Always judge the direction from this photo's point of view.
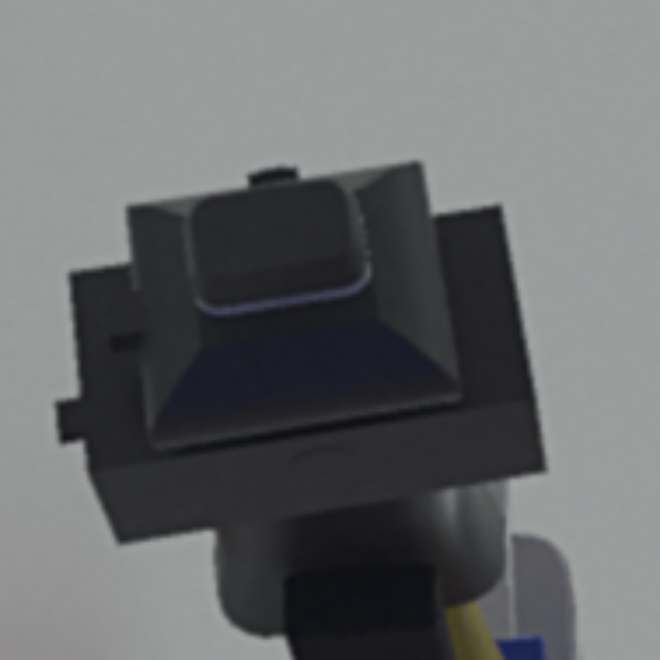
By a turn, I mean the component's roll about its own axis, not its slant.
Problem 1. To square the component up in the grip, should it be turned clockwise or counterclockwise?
clockwise
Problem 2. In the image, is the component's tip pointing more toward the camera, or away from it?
toward
